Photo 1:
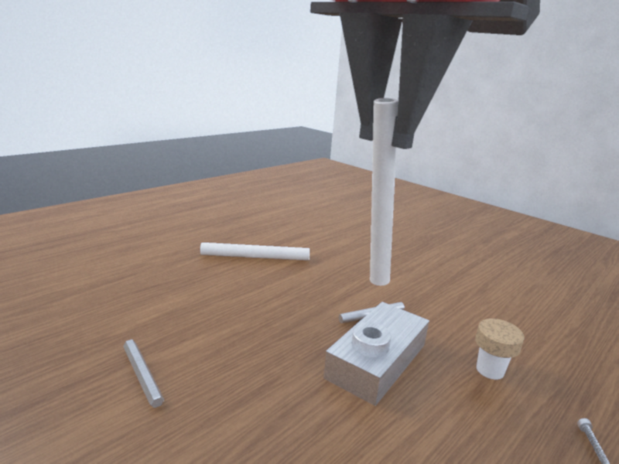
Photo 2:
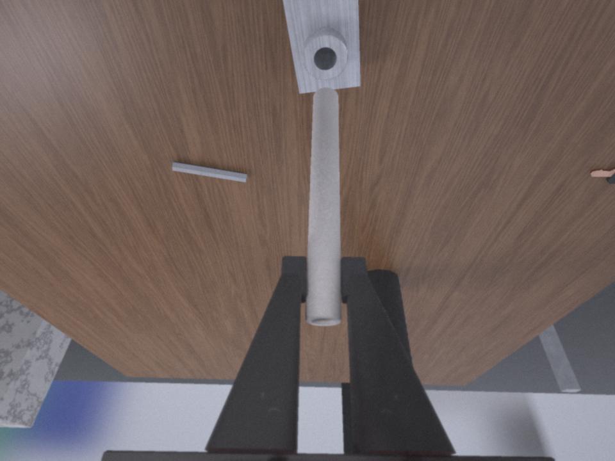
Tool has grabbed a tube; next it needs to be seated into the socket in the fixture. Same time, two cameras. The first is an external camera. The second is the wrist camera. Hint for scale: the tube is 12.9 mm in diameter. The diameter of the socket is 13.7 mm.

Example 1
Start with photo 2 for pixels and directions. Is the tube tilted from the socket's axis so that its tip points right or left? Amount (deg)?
right, 1°
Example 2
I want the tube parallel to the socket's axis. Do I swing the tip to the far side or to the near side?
far side
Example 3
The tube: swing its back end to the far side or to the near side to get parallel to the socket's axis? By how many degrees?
near side, 9°
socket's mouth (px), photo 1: (372, 332)
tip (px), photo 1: (379, 279)
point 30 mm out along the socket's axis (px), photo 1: (377, 295)
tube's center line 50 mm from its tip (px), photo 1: (382, 211)
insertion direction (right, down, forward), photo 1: [-0.07, 0.92, 0.39]
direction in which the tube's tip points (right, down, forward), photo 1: [0.05, 0.88, 0.48]
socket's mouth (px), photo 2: (325, 59)
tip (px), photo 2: (325, 97)
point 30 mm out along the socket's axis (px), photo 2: (325, 85)
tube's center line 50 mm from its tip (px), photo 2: (324, 174)
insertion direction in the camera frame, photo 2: [0.02, -0.79, 0.61]
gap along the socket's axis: 0.0418 m
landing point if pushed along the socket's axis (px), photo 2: (325, 58)
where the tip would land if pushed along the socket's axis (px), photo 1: (372, 332)
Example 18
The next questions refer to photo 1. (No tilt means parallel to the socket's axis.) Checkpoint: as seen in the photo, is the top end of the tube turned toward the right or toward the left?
left
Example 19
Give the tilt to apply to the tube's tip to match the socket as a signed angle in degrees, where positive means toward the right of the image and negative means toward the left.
-5°
